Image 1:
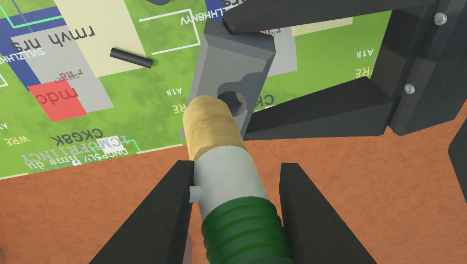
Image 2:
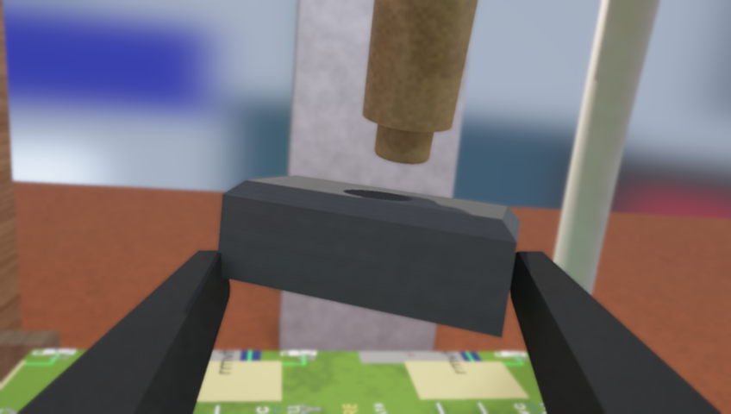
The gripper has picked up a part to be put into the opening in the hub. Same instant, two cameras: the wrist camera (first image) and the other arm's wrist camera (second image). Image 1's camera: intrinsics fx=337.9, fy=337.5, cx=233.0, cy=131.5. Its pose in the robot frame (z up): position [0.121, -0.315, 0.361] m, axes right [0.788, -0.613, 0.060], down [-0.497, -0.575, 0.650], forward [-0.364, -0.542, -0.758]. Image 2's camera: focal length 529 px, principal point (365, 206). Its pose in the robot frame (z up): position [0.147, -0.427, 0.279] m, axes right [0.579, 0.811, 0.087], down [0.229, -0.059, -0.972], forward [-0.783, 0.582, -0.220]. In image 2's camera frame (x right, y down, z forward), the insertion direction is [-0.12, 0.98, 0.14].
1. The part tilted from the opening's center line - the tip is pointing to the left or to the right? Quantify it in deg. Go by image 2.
1° left

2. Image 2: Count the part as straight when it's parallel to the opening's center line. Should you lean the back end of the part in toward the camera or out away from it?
away

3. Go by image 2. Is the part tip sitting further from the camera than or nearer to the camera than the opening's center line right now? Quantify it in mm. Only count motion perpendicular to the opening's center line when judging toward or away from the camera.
9.2 mm further
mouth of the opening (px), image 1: (230, 104)
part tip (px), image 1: (203, 106)
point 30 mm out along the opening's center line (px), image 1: (227, 162)
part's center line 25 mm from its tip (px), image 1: (218, 154)
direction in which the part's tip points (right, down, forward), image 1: [-0.24, -0.60, 0.76]
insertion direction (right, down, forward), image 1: [0.03, -0.63, 0.78]
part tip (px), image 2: (401, 155)
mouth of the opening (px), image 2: (377, 194)
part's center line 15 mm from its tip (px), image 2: (414, 70)
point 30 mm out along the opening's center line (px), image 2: (401, 3)
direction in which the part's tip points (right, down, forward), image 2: [-0.12, 0.91, 0.39]
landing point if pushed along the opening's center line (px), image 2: (396, 191)
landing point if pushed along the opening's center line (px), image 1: (205, 96)

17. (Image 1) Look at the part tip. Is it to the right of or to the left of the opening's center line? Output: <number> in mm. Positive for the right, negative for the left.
-9.5
